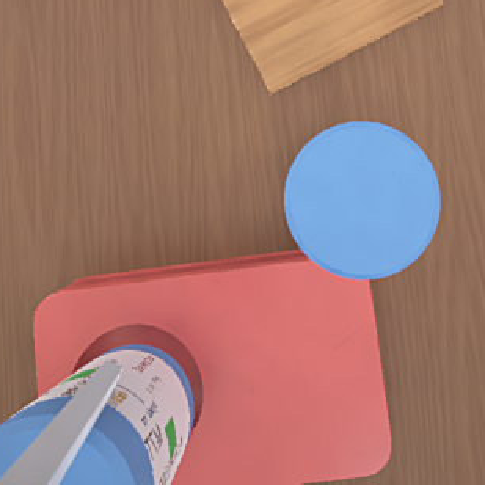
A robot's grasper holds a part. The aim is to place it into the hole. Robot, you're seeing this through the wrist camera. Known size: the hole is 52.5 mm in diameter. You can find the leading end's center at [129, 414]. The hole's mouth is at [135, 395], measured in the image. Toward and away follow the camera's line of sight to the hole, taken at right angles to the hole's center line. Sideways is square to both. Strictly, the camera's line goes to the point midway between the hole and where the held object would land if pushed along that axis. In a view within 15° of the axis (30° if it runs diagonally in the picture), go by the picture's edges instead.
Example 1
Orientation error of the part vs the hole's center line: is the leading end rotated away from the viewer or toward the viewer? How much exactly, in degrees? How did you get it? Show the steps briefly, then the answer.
If it were straight, the part would be seen about 35° from end-on
It's seen about 23° from end-on
Its rear end leans 35 - 23 = 12° toward the viewer, so its leading end points away from the viewer
=> 12° away

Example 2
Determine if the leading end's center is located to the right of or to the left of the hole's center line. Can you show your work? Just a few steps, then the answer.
Leading end at [129, 414], hole at [135, 395]
Gap along the axis ≈ 11.4 mm
Pushed straight in, it lands at [142, 396]
Its miss has a component of 6.0 px to the right
Scale that way ≈ 2.62 px/mm
Offset = 6.0 / 2.62 = 2.3 mm
=> Right

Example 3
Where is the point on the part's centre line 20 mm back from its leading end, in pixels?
[109, 440]

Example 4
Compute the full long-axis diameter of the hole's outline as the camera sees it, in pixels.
145

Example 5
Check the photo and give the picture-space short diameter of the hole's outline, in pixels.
134

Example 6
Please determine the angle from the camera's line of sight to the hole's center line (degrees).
34

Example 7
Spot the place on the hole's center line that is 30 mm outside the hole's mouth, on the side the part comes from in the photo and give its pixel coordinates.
[95, 450]

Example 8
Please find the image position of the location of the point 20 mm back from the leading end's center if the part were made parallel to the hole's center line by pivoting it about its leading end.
[102, 454]

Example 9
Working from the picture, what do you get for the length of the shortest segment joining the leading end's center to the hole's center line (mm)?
2.7
